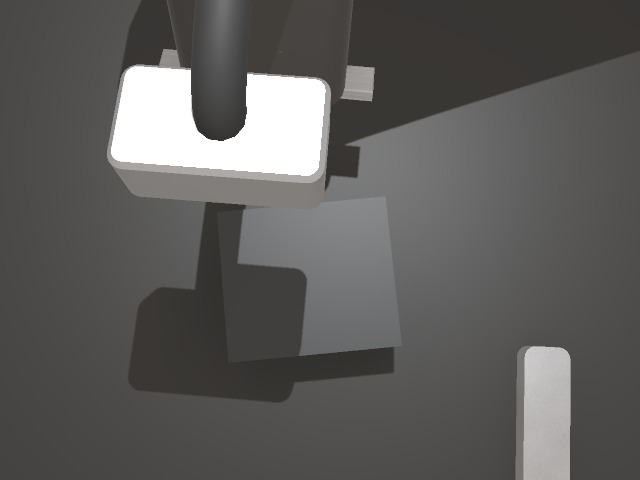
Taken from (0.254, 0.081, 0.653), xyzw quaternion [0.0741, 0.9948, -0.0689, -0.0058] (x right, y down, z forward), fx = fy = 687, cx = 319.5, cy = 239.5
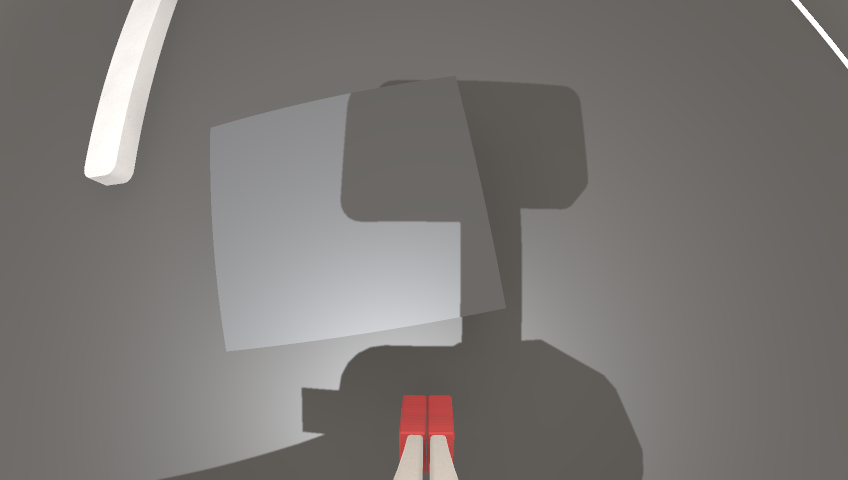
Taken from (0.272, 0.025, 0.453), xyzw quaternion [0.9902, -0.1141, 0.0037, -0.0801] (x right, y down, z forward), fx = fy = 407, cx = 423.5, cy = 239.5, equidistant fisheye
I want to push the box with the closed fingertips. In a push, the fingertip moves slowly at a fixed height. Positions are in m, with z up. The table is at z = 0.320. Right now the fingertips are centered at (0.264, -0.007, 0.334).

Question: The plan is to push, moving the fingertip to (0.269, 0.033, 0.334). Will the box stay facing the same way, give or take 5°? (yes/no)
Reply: no
